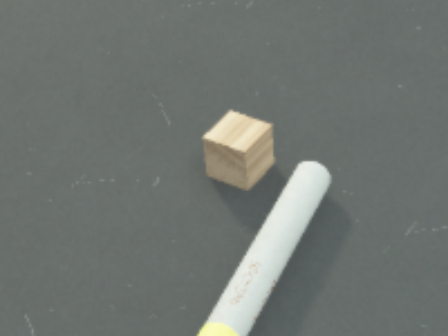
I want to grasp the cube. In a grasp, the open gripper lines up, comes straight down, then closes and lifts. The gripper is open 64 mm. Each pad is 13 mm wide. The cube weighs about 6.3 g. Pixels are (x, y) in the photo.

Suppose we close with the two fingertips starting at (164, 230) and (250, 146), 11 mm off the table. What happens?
A finger hits the cube on the way in.
